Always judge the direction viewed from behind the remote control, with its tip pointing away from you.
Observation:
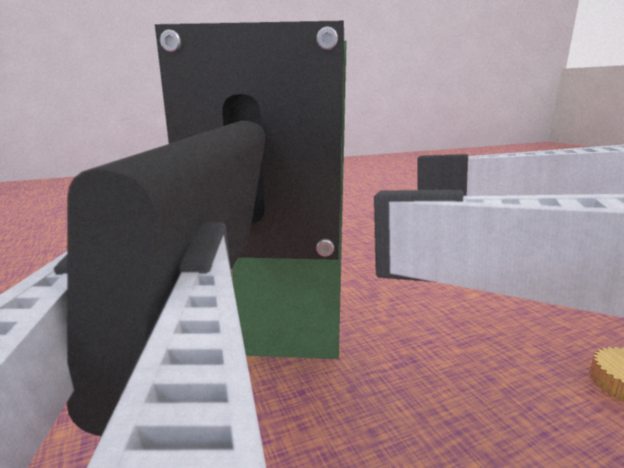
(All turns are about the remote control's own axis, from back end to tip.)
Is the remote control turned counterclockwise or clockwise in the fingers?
Clockwise
